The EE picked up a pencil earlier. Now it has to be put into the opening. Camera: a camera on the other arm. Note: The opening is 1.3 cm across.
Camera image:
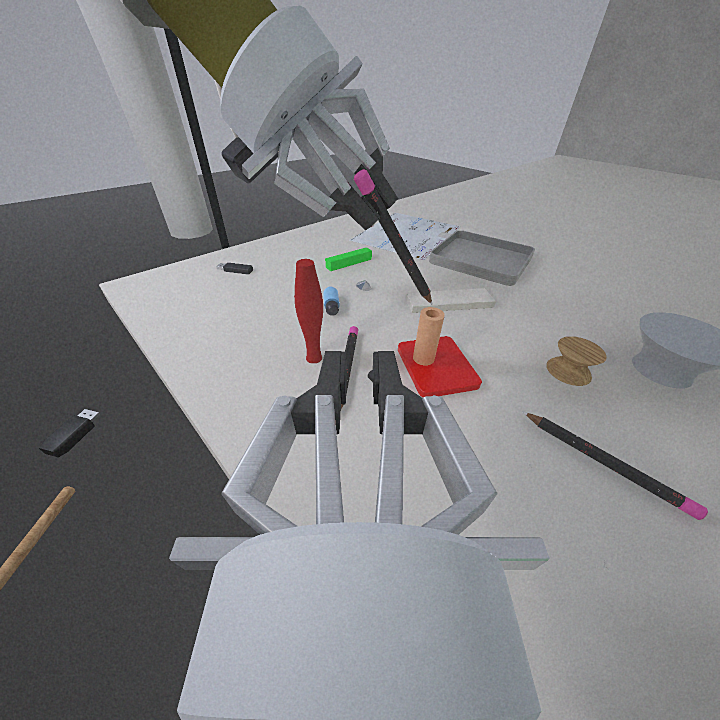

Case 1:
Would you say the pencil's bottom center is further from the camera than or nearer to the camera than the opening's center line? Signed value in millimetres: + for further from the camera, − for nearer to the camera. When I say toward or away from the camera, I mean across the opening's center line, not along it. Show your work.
Bottom at (432, 304), opening at (432, 313)
Gap along the axis ≈ 7.7 mm
Pushed straight in, it lands at (430, 311)
Its miss has a component of 1.7 px further from the camera
Scale that way ≈ 0.59 px/mm
Offset = 1.7 / 0.59 = 2.9 mm
Answer: +2.9

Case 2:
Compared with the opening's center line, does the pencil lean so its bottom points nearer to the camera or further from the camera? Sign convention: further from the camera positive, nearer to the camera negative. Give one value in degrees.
+17
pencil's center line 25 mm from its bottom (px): (421, 285)
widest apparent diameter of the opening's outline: 14 px
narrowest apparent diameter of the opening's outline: 8 px
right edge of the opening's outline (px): (439, 314)
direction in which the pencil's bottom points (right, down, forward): [0.51, 0.56, 0.65]
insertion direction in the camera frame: [-0.02, 0.75, 0.66]
